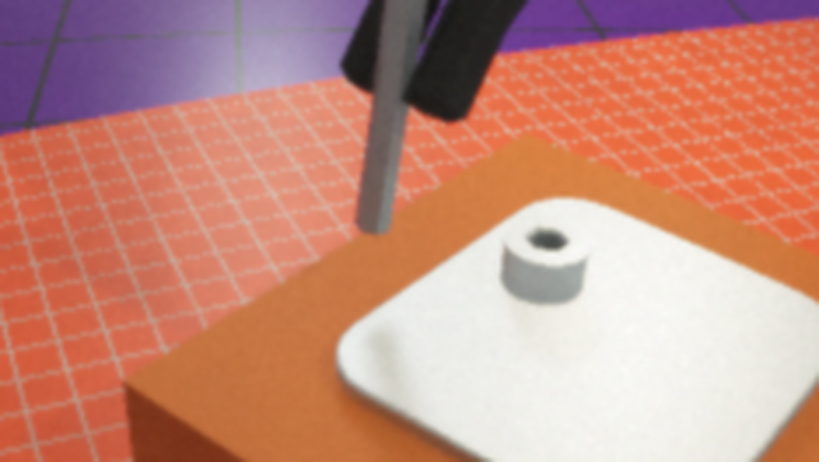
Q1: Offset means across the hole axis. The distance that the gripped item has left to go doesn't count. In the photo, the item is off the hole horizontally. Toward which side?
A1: The left side
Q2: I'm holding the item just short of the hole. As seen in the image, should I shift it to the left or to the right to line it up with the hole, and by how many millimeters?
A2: To the right, 30 mm
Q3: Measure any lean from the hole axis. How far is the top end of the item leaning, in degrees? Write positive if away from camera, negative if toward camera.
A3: +8°
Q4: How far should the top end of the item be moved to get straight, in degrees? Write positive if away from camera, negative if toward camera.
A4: -8°
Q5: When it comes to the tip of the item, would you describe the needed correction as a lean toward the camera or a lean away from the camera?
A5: Away
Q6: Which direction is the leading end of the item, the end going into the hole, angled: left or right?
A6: left
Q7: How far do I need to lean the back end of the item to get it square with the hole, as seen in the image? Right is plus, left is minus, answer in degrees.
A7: -6°
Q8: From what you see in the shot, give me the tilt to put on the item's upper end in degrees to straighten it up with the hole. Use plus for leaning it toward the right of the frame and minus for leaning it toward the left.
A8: -6°
